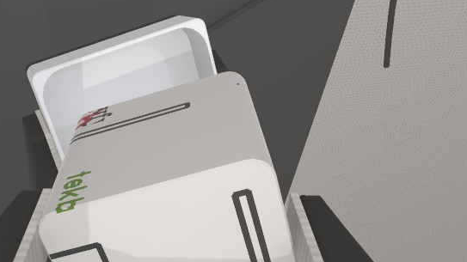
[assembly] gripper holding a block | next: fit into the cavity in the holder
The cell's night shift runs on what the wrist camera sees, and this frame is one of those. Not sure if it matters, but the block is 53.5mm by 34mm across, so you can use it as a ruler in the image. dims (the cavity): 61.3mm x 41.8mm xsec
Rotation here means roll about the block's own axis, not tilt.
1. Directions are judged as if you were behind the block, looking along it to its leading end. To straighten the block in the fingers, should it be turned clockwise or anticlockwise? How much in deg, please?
Clockwise, 18°
